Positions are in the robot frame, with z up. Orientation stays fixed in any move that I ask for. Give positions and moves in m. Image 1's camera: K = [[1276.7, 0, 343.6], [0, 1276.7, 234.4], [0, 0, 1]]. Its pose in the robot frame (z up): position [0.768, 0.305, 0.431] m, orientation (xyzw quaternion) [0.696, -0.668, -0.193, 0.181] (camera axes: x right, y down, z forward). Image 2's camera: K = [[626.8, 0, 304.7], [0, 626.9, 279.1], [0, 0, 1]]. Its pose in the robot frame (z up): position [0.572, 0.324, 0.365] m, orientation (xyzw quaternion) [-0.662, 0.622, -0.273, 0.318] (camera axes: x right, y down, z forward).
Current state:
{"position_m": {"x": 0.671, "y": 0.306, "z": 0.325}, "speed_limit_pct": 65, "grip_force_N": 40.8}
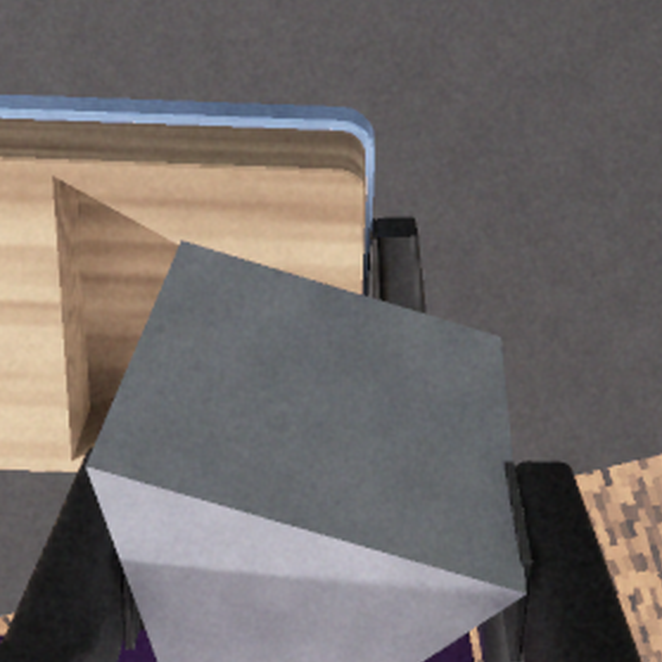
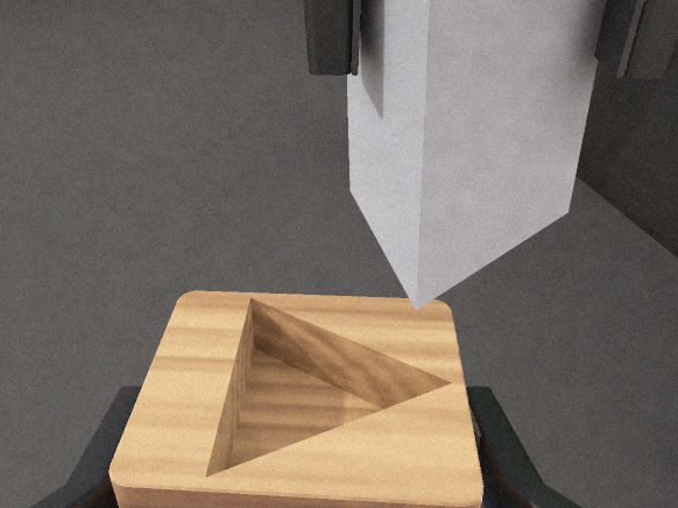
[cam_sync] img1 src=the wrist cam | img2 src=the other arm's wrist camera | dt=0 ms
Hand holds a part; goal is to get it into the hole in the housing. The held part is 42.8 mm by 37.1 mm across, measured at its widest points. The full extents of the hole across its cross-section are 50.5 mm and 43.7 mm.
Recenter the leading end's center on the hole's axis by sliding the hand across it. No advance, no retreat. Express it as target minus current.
{"x": -0.011, "y": 0.025, "z": 0.001}
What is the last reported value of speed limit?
65%
